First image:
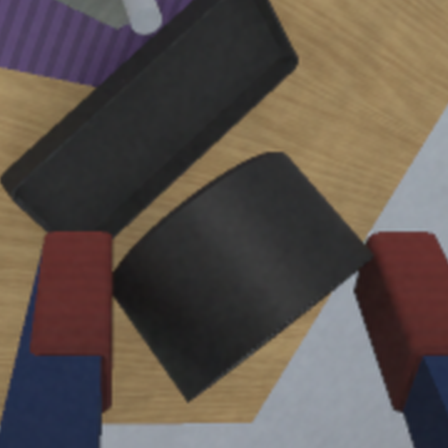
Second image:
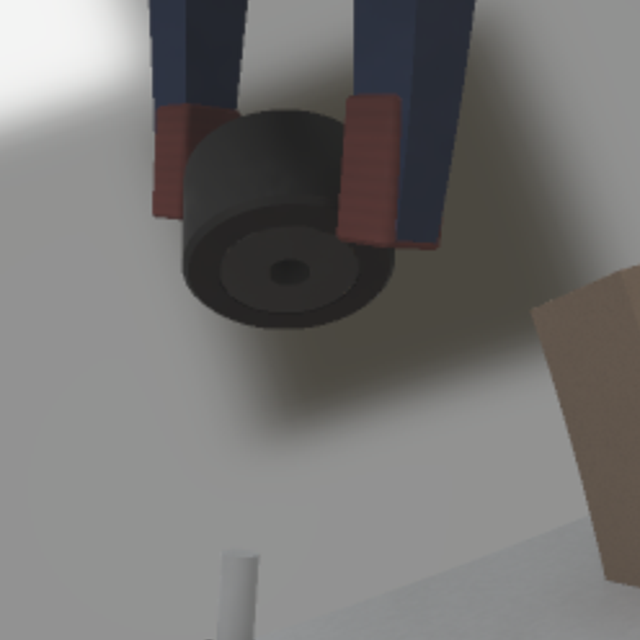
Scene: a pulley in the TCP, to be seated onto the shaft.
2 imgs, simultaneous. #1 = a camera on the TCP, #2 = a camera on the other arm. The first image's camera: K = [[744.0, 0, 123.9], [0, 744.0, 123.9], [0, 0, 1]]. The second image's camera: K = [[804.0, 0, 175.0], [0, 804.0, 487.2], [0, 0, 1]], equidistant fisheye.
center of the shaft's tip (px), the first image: x=146, y=21
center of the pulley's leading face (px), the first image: x=196, y=220
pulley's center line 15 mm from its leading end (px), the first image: x=275, y=321
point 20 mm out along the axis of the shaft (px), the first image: x=178, y=106
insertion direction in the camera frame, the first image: [-0.19, -0.67, 0.72]
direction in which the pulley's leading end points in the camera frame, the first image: [-0.58, -0.74, 0.35]
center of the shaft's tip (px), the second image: x=240, y=552
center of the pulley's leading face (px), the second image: x=289, y=272
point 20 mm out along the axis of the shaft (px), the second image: x=248, y=394
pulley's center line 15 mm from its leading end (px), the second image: x=282, y=189
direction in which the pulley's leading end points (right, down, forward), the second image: [-0.02, 0.92, -0.40]
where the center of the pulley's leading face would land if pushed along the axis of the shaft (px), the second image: x=274, y=551
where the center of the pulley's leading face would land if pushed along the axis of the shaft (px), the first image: x=137, y=47
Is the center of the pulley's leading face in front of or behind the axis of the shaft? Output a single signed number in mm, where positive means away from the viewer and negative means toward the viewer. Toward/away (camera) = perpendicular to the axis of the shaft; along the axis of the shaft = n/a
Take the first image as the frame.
4
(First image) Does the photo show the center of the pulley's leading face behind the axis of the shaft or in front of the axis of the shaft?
behind
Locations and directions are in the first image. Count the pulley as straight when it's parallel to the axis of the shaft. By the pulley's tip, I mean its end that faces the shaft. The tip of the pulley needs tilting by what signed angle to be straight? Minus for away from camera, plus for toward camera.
-26°
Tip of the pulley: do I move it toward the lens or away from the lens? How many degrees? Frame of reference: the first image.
Away from the lens, 26°
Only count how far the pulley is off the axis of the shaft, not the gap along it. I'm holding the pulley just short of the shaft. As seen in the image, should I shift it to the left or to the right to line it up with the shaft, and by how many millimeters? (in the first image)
To the right, 3 mm
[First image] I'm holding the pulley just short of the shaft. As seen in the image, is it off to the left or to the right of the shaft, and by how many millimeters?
To the left, 3 mm
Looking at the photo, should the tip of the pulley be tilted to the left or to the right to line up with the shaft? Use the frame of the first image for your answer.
To the right.
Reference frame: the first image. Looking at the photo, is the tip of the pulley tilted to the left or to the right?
To the left.
